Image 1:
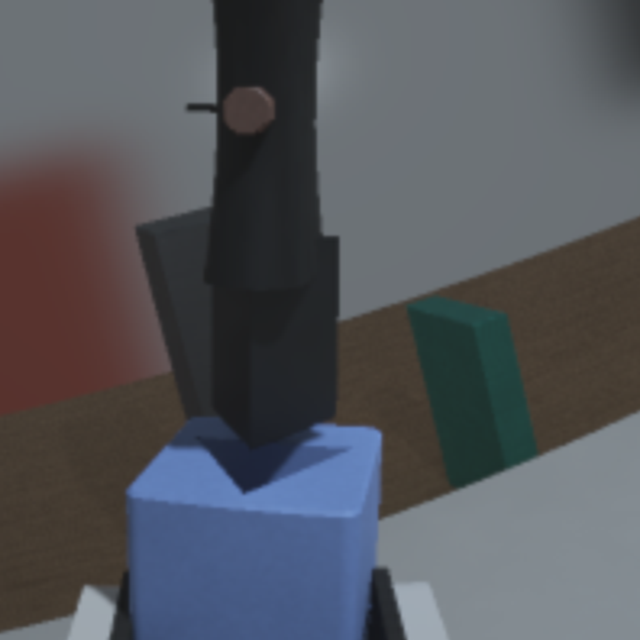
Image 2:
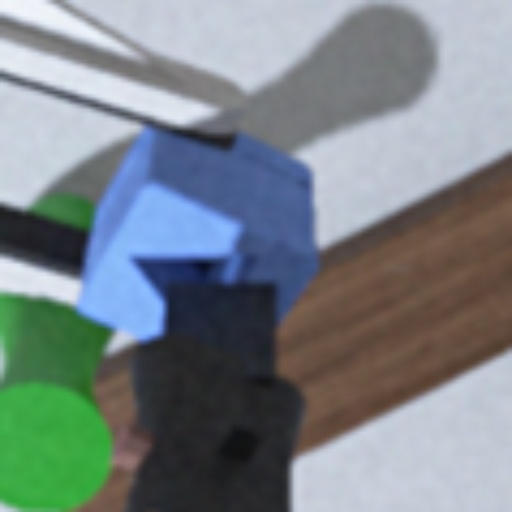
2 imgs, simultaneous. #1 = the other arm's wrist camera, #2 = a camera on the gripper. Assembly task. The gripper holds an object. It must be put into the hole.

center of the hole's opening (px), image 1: (264, 459)
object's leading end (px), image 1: (266, 426)
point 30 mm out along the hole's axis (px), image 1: (267, 158)
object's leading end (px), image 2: (222, 306)
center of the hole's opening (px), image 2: (196, 287)
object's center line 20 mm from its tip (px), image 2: (217, 407)
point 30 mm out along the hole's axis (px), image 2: (183, 444)
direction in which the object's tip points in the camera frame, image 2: [0.02, -0.40, 0.92]
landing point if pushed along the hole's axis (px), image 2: (223, 296)
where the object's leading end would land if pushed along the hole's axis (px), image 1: (266, 446)
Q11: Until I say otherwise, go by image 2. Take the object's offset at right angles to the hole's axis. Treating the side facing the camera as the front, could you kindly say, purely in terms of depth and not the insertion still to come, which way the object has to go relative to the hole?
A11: Toward the front
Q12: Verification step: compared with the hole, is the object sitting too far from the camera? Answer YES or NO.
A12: YES
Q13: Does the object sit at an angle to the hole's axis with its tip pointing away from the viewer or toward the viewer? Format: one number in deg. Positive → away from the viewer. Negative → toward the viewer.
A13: 0
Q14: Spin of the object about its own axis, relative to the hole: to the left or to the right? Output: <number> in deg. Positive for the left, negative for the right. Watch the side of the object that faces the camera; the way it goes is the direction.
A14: 0
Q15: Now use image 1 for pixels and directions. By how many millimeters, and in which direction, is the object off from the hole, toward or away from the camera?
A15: 3.5 mm away from the camera
